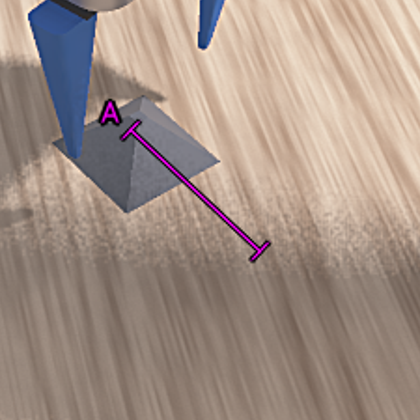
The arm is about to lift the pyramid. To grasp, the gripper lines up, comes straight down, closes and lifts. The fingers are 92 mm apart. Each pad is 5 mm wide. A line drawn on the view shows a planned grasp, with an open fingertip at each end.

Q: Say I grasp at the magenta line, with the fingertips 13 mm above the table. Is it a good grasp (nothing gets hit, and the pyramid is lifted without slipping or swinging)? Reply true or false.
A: false
